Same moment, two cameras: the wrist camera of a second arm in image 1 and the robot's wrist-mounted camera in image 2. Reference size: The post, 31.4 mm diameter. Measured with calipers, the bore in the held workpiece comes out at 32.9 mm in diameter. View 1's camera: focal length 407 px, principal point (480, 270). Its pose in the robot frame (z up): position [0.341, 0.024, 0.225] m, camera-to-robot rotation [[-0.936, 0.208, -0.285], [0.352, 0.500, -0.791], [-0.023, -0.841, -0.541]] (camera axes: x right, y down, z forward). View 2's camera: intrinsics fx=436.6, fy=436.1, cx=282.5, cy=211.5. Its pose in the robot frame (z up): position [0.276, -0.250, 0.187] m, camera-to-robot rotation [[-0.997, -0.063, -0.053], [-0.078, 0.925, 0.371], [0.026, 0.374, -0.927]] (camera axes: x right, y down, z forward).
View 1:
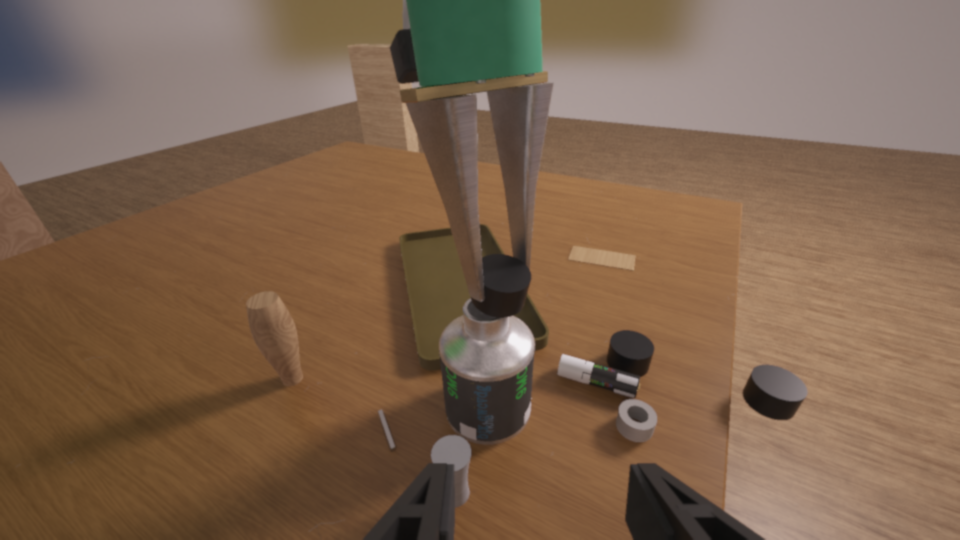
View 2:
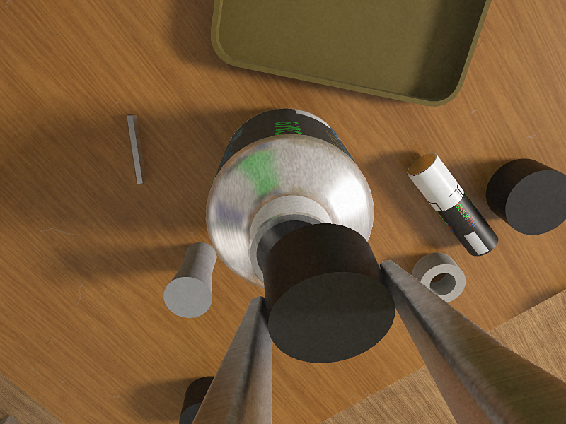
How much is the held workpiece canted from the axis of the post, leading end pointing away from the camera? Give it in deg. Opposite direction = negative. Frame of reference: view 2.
-12
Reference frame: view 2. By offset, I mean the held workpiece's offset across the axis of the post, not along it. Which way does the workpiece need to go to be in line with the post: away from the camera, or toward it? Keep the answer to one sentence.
It needs to go toward the camera.
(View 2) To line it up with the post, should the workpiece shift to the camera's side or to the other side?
the camera's side
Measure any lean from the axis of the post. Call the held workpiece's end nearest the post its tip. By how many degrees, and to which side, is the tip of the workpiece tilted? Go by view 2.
3° to the left
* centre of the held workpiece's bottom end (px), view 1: (497, 297)
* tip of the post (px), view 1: (486, 307)
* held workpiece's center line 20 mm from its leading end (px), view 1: (502, 275)
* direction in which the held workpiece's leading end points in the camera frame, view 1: [-0.13, 0.75, 0.65]
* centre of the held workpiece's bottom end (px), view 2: (318, 268)
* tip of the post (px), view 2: (293, 254)
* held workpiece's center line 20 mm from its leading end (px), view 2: (330, 313)
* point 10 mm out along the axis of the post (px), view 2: (295, 269)
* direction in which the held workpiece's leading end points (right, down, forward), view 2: [-0.10, -0.54, 0.83]
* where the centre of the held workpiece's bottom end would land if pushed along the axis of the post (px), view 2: (316, 258)
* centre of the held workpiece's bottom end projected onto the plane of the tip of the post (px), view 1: (497, 305)
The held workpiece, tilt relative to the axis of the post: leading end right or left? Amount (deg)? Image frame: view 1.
left, 9 degrees
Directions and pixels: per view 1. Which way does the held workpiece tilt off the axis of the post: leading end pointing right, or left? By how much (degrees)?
left, 9 degrees
